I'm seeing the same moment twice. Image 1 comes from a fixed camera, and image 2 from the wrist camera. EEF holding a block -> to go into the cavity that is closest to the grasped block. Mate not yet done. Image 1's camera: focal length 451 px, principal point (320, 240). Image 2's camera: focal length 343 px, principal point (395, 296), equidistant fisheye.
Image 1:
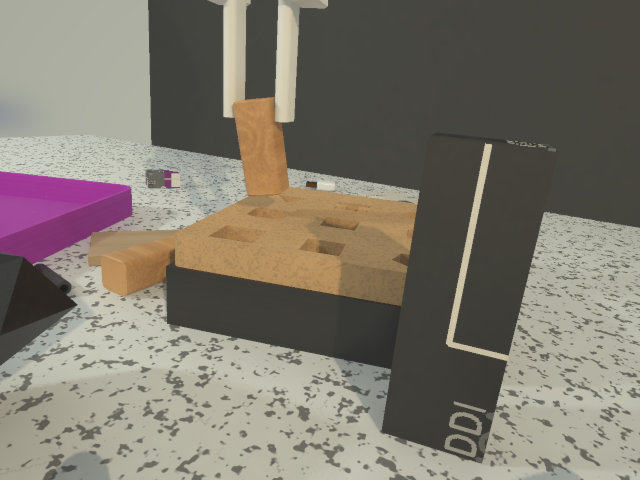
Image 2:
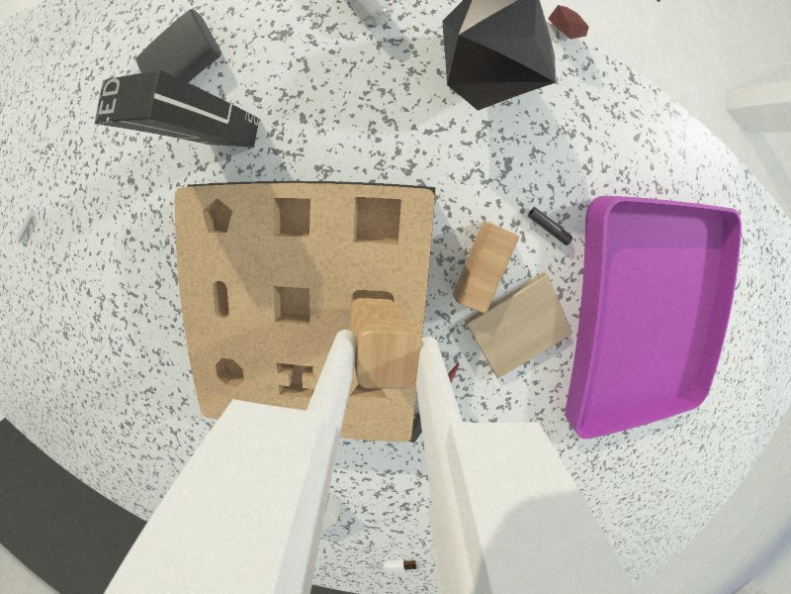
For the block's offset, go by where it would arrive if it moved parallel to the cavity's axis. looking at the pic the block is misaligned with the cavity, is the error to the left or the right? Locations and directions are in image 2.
to the right
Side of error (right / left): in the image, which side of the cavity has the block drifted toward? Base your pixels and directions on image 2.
Right
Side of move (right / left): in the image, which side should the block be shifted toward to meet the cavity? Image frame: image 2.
Left
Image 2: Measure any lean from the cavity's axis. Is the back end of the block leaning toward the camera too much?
Yes
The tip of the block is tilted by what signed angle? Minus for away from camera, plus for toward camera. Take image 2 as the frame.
-6°
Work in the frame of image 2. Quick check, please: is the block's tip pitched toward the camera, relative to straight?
No
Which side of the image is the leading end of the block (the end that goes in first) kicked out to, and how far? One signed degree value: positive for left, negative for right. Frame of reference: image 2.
9°
